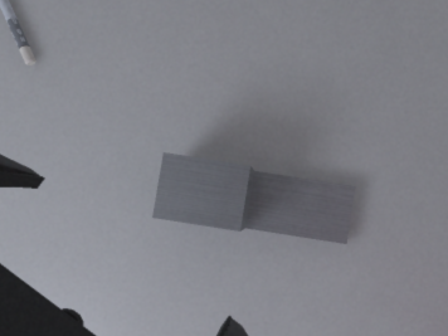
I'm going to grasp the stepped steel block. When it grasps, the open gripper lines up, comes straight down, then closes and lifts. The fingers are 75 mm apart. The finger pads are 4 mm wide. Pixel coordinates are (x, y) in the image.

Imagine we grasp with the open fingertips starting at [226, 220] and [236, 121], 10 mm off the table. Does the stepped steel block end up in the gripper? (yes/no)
no
